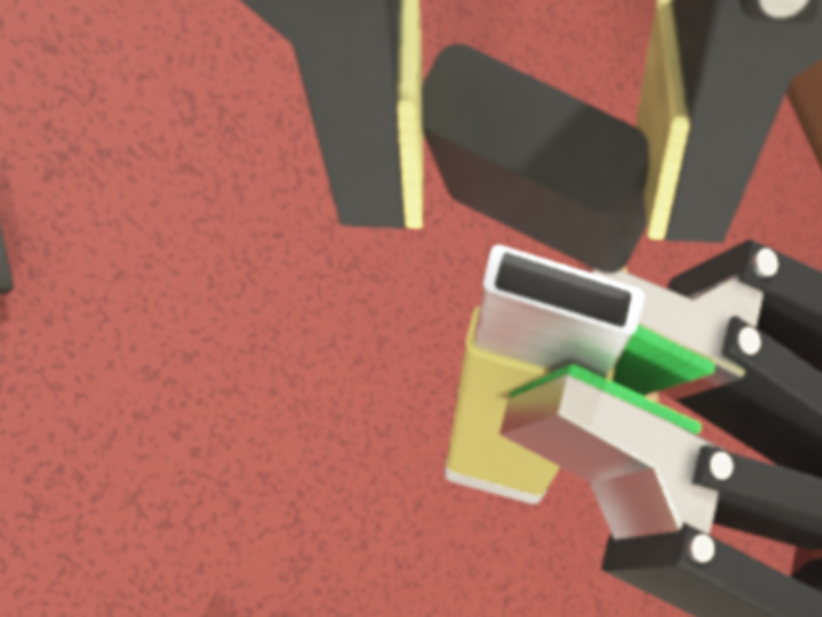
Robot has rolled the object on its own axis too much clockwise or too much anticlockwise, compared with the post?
clockwise
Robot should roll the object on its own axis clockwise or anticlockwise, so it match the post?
anticlockwise
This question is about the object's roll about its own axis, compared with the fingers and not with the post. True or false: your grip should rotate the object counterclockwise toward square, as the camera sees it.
True
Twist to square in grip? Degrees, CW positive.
-27°
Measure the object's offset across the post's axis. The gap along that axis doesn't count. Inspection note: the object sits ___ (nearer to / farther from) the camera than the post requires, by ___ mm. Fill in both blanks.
Farther from, 3.4 mm
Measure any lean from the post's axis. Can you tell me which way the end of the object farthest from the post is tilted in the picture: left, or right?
Left
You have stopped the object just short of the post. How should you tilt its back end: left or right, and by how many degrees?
Right, 11°
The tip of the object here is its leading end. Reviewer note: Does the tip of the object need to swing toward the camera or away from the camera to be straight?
The tip needs to swing 8° toward the camera.
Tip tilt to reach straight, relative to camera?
8° toward the camera.
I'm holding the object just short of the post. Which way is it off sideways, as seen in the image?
Left.
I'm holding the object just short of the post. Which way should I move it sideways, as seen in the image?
Right.
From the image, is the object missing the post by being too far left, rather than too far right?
Yes
